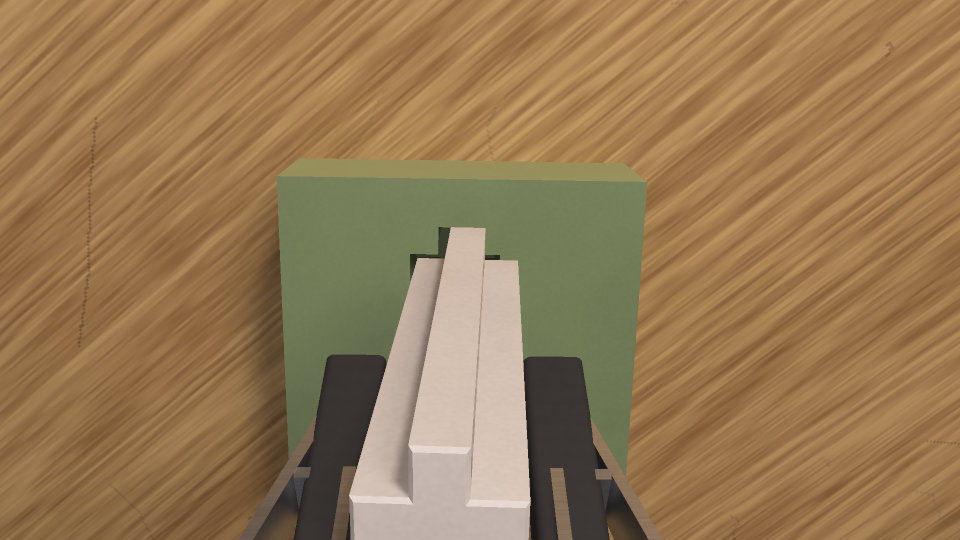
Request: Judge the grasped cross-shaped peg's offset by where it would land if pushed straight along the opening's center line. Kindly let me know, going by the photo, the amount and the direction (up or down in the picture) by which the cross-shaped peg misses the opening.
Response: Up, 7 mm
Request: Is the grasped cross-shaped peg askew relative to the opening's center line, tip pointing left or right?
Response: right
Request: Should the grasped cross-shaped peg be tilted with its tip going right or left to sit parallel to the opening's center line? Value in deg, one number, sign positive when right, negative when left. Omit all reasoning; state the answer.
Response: -3
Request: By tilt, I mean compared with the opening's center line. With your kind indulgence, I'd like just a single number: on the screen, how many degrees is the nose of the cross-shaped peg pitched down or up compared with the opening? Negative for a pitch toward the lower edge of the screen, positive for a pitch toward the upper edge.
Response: +4°
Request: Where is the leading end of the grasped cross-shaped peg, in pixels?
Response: (467, 274)
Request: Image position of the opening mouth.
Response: (454, 270)
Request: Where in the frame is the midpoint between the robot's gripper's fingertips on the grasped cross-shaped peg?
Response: (454, 374)
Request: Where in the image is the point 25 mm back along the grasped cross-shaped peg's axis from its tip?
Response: (461, 330)
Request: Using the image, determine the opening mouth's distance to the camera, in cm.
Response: 18.2 cm
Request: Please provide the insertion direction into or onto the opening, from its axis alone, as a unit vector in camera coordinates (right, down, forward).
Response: [-0.02, -0.26, 0.97]
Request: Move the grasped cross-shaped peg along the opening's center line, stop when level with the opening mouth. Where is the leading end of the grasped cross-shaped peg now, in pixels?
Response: (466, 239)
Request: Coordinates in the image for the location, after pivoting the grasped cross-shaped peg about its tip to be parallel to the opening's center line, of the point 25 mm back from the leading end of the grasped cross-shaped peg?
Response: (469, 319)
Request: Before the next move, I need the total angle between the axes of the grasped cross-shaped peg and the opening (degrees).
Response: 5
